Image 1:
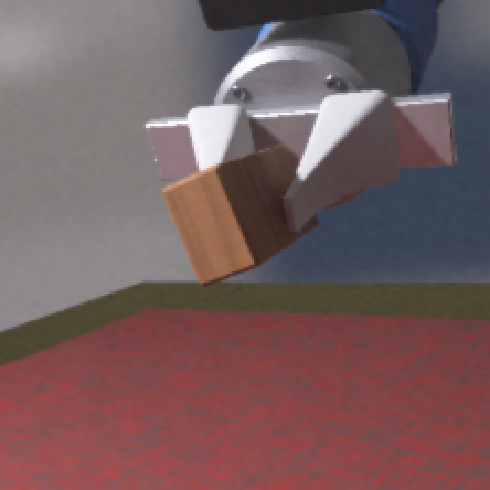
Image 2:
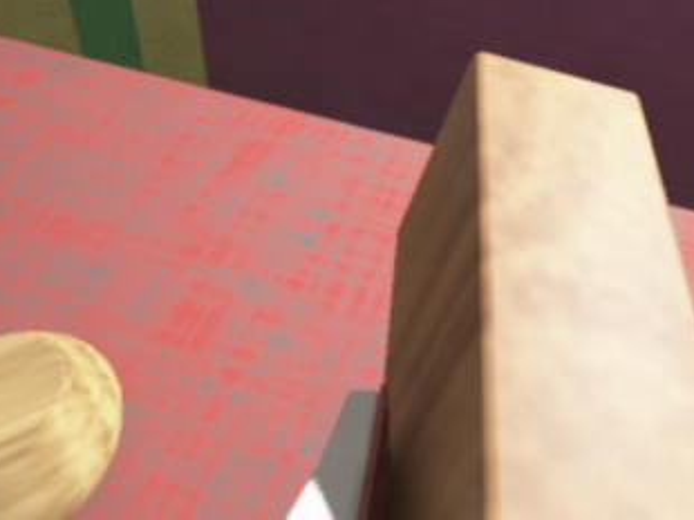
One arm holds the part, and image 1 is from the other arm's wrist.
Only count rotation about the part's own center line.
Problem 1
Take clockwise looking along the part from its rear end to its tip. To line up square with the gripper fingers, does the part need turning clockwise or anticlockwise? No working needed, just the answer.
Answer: Anticlockwise
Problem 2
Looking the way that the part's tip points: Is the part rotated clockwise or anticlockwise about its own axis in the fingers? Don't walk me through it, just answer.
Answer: Clockwise
